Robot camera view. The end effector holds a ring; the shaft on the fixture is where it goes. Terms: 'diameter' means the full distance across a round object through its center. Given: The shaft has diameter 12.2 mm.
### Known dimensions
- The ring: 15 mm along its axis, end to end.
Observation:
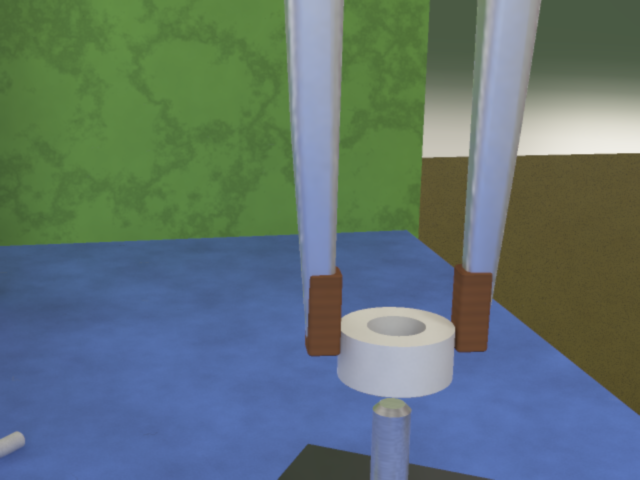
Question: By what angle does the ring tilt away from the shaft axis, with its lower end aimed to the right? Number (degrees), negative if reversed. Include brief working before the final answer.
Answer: Lower end at (394, 374)
10 mm back along its center line: (395, 342)
If it were straight, that would be at (396, 342)
The difference has a component of 0.2 px to the left
At about 3.49 px/mm, that's 0.2 / 3.49 = 0.1 mm
Its tail end leans asin(0.1 / 10) = 1° that way, so its lower end points to the right
So: +1
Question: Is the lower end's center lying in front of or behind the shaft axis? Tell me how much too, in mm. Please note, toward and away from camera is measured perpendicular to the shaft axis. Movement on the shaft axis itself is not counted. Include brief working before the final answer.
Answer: Lower end at (394, 374), shaft at (392, 403)
Gap along the axis ≈ 18.4 mm
Pushed straight on, it lands at (392, 432)
Its miss has a component of 29.4 px toward the viewer
Scale that way ≈ 1.42 px/mm
Offset = 29.4 / 1.42 = 20.7 mm
So: 20.7 mm in front
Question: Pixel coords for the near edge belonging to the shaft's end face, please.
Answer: (392, 408)
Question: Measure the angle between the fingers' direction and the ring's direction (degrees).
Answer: 1
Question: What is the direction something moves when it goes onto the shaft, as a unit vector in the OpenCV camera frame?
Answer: [-0.02, 0.97, 0.26]
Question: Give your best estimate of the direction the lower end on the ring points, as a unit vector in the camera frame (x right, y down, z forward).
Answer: [-0.02, 0.97, 0.26]
